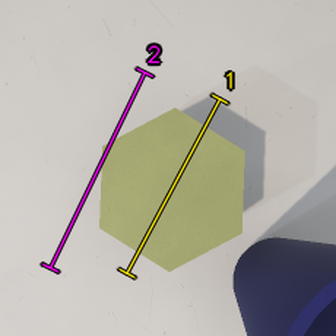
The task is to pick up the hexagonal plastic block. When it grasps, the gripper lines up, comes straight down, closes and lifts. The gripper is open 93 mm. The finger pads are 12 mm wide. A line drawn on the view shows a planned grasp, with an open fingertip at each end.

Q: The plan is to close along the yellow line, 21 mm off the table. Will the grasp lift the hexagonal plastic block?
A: Yes.
